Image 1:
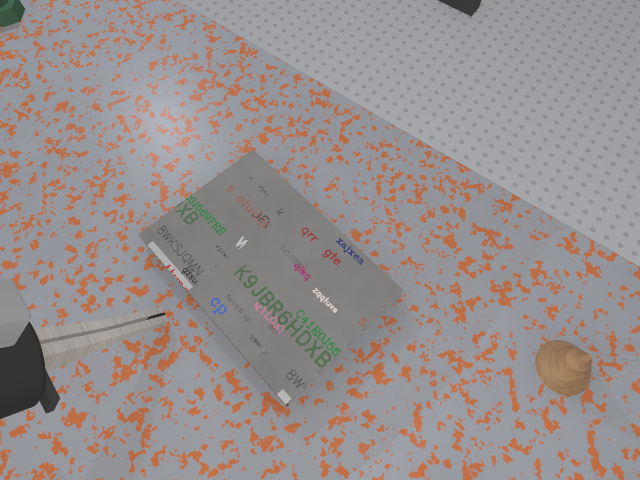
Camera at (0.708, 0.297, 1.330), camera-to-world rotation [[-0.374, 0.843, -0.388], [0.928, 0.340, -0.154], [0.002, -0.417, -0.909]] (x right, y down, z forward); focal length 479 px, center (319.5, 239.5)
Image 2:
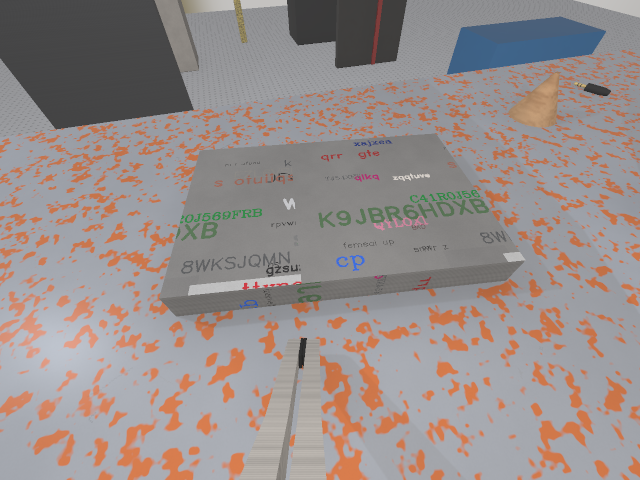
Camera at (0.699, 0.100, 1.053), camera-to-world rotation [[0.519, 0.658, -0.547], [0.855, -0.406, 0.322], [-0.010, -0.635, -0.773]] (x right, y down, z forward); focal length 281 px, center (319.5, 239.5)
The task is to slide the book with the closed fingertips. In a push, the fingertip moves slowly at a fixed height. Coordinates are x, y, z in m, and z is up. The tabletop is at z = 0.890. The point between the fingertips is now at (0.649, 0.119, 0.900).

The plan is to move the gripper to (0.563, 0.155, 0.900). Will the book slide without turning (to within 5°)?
No

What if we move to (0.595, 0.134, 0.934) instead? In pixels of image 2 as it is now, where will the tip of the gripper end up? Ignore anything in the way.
(277, 227)

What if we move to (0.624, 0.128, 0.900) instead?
(296, 300)
